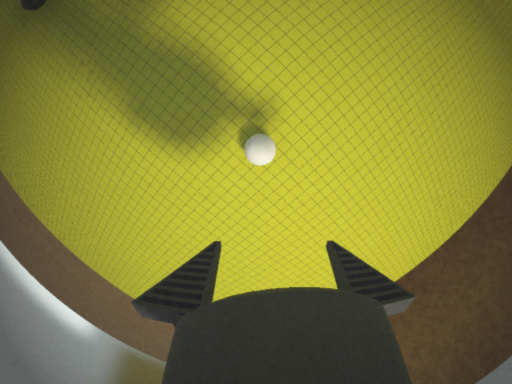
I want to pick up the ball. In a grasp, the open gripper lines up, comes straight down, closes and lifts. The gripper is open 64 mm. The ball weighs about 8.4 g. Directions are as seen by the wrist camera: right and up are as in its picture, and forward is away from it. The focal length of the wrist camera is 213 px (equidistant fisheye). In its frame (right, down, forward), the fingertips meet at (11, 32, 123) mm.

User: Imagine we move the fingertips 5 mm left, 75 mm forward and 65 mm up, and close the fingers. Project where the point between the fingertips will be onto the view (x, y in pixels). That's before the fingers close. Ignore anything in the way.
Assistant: (262, 156)

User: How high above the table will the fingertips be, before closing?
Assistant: 18 mm

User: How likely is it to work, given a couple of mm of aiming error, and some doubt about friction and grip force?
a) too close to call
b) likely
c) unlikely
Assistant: a
